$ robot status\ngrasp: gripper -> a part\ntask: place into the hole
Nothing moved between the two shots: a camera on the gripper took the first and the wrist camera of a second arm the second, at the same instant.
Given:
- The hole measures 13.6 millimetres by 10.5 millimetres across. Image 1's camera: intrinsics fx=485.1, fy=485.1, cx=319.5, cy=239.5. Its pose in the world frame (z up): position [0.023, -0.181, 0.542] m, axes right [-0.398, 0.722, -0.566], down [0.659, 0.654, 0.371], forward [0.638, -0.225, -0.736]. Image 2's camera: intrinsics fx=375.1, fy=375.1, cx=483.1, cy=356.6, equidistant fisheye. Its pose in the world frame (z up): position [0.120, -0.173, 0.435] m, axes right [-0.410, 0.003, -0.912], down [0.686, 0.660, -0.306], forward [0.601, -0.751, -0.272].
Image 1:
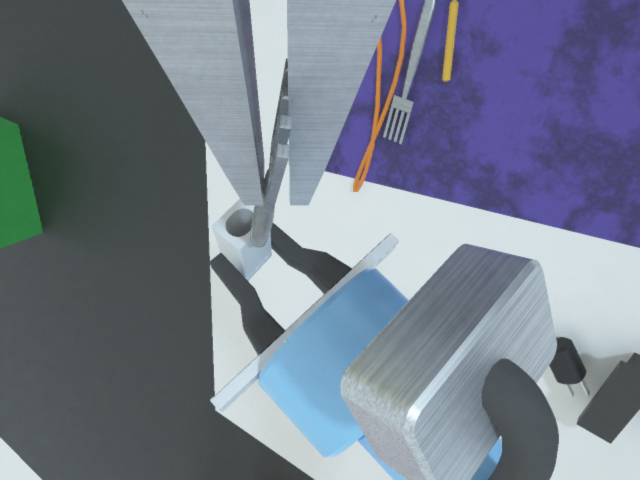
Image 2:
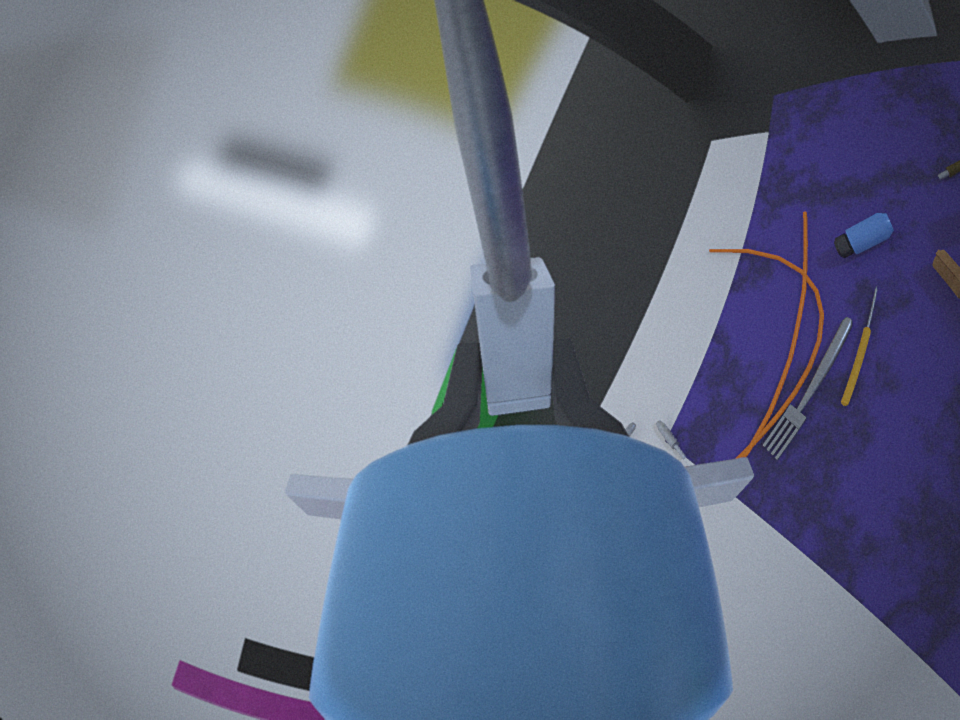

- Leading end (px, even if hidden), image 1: [258, 237]
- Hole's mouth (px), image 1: [240, 222]
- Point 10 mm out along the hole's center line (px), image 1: [238, 211]
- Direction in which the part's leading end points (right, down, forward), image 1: [-0.17, 0.19, 0.97]
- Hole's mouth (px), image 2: [510, 274]
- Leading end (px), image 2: [513, 293]
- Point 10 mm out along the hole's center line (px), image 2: [507, 237]
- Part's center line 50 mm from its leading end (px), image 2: [471, 55]
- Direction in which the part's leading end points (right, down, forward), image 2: [0.17, 0.58, 0.80]
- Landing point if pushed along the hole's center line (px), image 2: [513, 297]
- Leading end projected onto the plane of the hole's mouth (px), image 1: [258, 238]
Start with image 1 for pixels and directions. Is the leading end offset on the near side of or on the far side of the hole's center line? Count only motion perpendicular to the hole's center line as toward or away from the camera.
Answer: Near side
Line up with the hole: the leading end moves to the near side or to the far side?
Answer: Far side
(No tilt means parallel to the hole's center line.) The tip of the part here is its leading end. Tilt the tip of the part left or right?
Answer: Right
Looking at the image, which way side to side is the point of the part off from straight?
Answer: Left
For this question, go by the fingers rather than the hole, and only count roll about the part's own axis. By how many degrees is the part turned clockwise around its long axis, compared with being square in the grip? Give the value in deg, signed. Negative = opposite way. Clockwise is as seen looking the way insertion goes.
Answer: +5
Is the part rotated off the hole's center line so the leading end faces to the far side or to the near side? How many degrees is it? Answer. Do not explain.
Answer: Far side, 13°
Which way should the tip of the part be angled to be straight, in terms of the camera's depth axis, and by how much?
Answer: Toward the camera, 13°
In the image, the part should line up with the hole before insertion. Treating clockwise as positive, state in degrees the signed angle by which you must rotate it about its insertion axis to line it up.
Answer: +36°
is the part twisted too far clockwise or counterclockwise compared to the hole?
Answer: counterclockwise
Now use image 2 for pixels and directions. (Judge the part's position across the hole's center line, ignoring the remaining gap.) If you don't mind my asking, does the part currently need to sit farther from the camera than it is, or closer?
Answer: farther
